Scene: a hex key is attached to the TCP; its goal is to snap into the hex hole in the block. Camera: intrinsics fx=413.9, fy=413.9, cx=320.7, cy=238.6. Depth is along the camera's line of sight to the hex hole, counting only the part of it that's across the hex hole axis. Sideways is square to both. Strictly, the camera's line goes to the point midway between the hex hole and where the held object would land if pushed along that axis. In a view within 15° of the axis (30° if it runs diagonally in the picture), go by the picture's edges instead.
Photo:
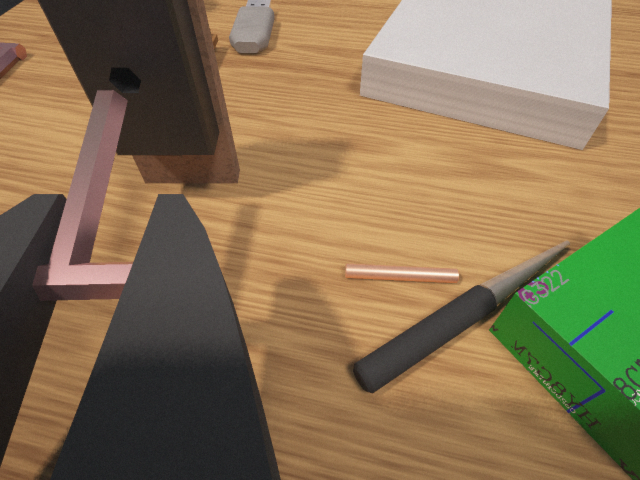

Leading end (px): (112, 99)
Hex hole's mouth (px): (125, 80)
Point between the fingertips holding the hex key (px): (120, 207)
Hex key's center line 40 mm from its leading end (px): (71, 259)
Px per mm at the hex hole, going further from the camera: 3.2
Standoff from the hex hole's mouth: 7.7 mm
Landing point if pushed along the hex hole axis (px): (122, 80)
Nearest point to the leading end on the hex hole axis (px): (115, 99)
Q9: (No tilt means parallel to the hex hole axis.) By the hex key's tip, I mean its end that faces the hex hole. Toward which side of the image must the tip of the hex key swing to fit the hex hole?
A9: Right
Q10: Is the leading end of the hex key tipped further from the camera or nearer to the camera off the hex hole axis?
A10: Nearer
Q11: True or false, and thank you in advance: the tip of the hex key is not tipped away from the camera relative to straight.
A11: True
